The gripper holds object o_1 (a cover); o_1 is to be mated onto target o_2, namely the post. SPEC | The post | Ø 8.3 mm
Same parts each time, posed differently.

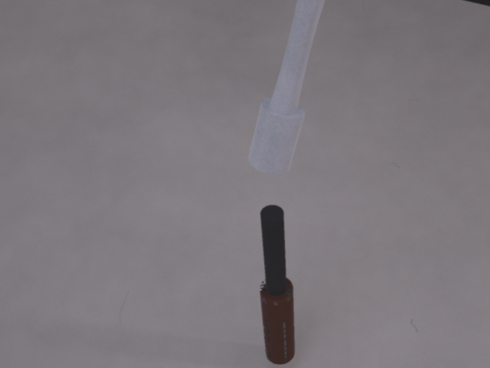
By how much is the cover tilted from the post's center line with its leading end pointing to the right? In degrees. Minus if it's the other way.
-16
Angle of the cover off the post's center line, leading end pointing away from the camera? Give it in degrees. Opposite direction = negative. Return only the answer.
-13
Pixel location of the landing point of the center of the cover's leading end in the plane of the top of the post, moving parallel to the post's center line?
[272, 222]

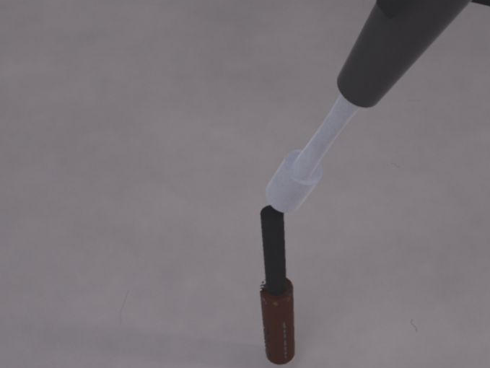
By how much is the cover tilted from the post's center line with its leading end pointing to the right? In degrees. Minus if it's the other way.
-21
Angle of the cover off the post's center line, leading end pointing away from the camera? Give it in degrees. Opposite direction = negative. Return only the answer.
14
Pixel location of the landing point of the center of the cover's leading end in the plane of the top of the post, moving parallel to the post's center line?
[283, 208]

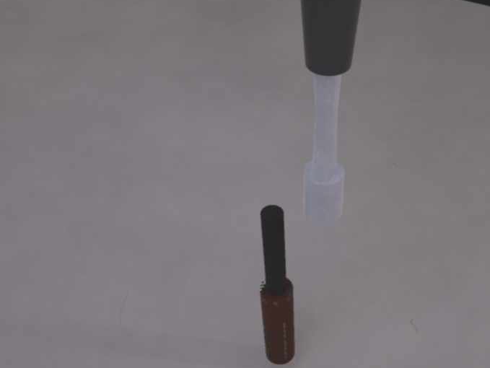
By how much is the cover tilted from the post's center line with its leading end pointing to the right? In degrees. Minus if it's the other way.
0
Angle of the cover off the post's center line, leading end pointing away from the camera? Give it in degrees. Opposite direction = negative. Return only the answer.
-1
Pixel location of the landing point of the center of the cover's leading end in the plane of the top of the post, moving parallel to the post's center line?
[322, 214]

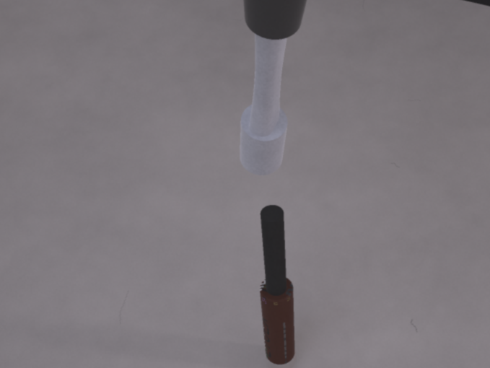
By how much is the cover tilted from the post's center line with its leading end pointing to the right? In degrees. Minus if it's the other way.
-5
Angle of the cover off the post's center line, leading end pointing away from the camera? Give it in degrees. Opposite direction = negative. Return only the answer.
16
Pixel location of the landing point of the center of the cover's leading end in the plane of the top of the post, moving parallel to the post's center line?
[265, 221]

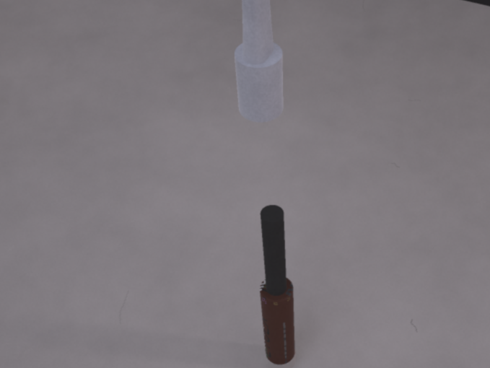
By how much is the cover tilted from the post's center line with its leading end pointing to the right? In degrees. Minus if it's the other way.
-1
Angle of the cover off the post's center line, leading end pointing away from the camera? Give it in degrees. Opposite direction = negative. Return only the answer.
1
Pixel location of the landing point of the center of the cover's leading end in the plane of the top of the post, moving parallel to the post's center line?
[267, 209]

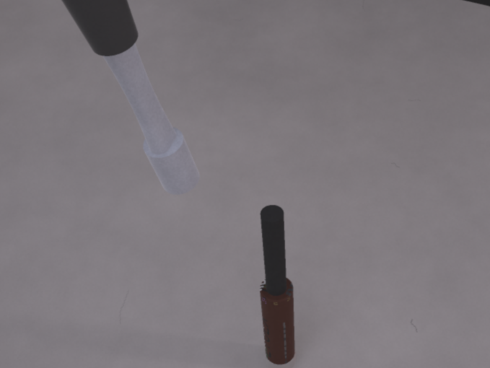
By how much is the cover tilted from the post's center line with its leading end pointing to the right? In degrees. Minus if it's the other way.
9
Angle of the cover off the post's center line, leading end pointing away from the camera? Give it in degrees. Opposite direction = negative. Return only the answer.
5
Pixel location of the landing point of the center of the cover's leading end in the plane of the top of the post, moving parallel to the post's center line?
[185, 200]

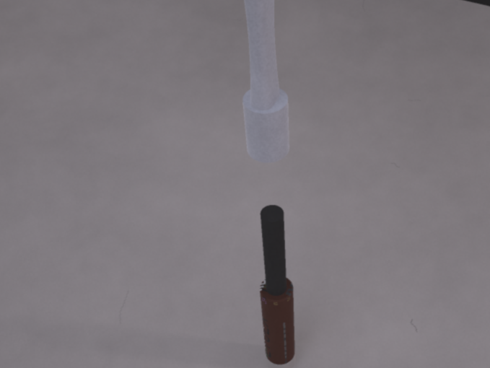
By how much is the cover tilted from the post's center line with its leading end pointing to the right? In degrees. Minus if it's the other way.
0
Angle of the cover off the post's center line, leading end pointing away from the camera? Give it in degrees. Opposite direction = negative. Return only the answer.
0
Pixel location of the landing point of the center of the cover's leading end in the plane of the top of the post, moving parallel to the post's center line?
[272, 213]

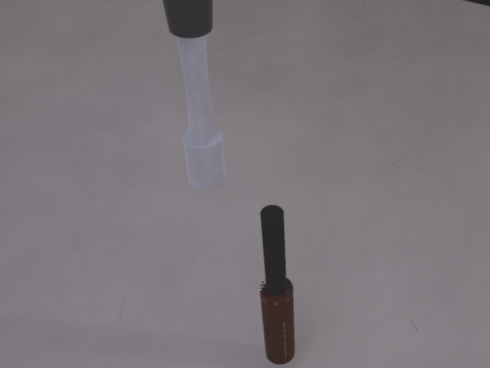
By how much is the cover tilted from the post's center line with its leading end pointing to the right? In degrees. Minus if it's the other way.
-2
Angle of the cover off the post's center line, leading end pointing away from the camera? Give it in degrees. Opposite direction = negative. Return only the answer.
-2
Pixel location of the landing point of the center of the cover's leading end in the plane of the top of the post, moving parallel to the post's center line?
[207, 182]
